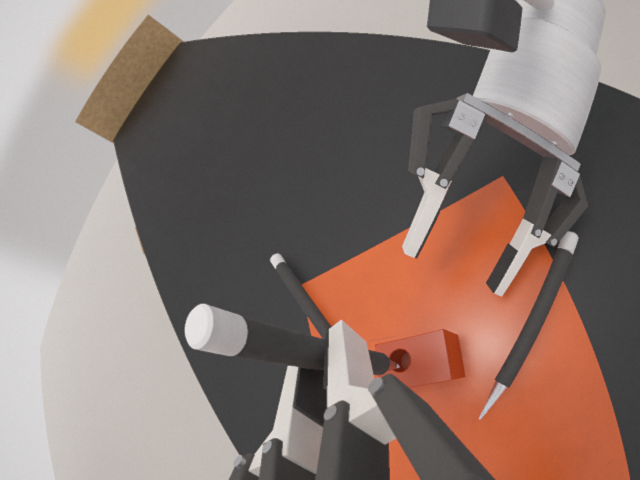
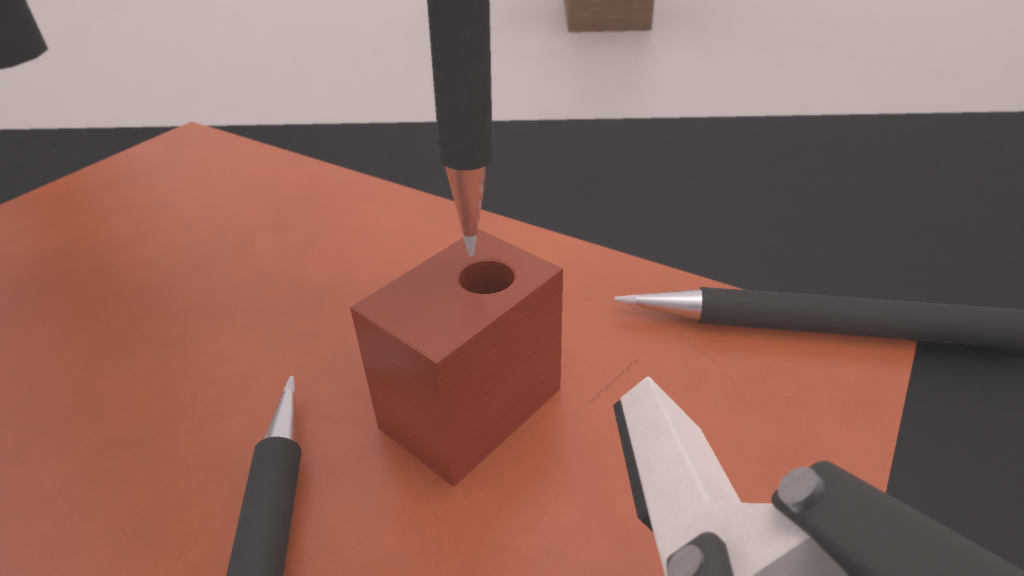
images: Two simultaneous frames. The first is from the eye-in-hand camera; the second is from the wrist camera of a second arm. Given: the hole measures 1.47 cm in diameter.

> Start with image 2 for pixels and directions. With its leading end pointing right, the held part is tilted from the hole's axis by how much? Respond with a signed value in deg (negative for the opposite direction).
-1.5
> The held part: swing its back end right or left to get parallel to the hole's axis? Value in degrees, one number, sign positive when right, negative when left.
-1.5
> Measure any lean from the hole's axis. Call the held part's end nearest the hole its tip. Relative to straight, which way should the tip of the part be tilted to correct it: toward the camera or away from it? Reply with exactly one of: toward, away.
toward
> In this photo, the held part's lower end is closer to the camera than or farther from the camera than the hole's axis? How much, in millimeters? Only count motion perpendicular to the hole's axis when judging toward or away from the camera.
2 mm farther
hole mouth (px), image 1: [399, 360]
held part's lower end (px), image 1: [398, 366]
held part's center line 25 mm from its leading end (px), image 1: [381, 364]
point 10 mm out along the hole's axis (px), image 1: [393, 360]
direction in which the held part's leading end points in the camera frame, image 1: [0.56, 0.38, 0.74]
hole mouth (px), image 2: [486, 275]
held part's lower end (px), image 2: [471, 255]
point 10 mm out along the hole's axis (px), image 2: [484, 243]
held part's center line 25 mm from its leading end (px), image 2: [466, 170]
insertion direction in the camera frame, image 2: [0.03, 0.79, 0.61]
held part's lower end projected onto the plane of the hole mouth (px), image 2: [472, 271]
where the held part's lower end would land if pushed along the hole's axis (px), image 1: [401, 366]
